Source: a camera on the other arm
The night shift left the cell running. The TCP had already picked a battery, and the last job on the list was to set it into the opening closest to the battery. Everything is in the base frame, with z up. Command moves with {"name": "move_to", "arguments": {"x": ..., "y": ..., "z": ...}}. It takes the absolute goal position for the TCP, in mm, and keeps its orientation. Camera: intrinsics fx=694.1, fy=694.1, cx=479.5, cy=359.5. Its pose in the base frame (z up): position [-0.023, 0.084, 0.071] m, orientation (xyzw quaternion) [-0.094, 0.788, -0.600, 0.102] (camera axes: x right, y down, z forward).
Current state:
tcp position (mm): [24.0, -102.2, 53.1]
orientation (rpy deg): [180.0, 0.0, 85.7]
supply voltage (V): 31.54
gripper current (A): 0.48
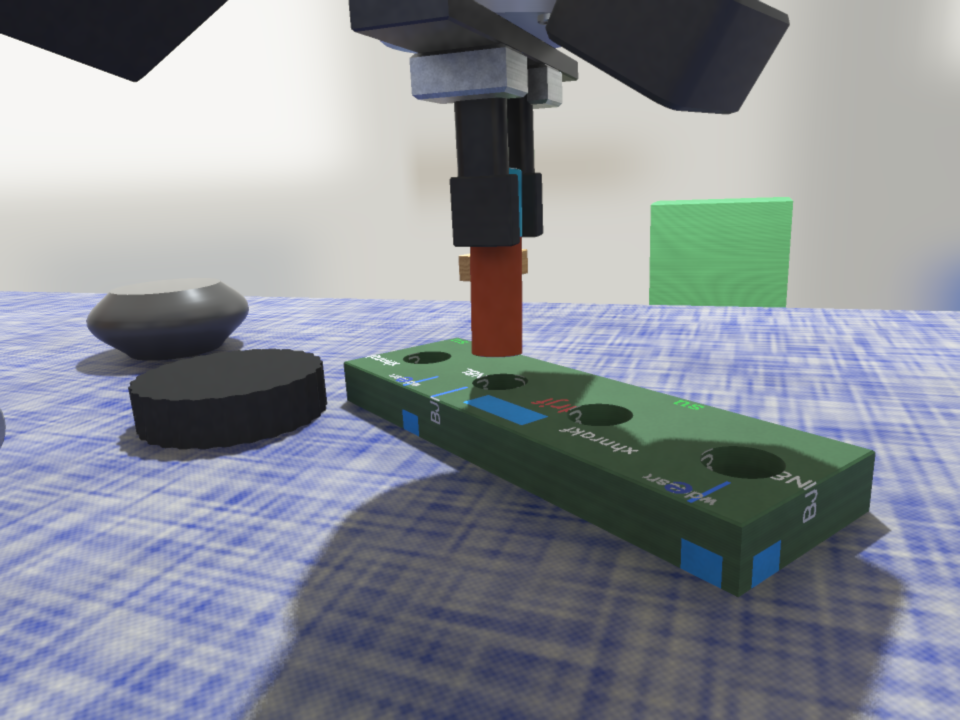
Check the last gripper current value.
0.48 A

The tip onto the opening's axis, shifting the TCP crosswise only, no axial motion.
{"name": "move_to", "arguments": {"x": 23.9, "y": -103.8, "z": 53.1}}

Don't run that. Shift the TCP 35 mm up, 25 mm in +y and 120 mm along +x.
{"name": "move_to", "arguments": {"x": 144.0, "y": -77.2, "z": 88.1}}
